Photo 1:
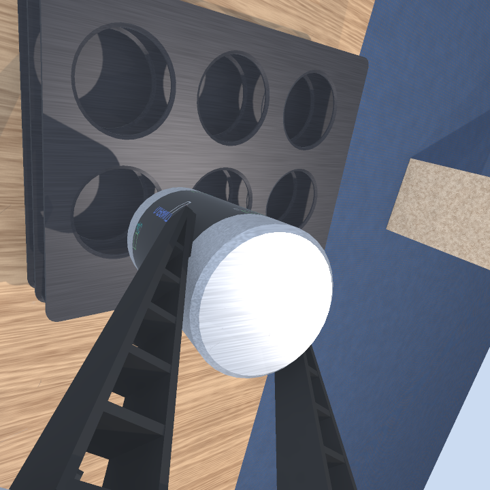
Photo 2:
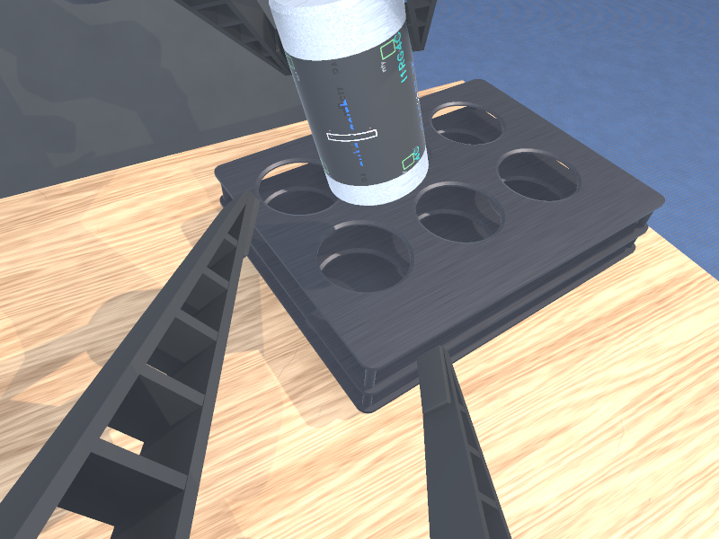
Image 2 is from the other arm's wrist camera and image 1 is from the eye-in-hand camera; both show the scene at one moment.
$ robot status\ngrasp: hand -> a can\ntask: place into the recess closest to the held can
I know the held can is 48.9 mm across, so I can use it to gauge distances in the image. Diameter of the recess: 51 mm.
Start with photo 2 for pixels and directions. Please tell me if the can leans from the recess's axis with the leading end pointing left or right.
Right

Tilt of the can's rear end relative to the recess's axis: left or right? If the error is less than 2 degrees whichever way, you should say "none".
Left

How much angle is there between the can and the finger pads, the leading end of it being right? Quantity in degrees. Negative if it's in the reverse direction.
0

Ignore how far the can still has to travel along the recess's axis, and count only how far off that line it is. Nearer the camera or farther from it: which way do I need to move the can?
Nearer the camera.

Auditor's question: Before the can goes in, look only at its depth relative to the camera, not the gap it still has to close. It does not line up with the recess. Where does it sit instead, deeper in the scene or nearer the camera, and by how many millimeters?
Deeper in the scene, 8 mm

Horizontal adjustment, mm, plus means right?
-4 mm

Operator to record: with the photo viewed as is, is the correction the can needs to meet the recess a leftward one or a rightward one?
Leftward

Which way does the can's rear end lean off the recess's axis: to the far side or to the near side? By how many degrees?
Near side, 1 degree

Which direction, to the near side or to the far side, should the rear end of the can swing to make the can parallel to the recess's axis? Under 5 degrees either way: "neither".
neither
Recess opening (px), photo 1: (121, 214)
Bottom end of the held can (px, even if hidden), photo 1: (177, 236)
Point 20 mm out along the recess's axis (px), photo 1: (136, 225)
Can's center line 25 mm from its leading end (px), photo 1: (195, 250)
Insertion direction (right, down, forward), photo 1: [-0.61, -0.36, 0.70]
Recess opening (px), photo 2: (364, 254)
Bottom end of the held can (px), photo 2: (378, 173)
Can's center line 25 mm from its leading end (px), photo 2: (368, 130)
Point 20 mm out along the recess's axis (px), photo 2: (366, 228)
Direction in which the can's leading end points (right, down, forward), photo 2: [0.21, 0.65, 0.73]
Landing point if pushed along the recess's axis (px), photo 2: (371, 244)
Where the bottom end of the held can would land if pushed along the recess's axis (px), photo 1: (135, 206)
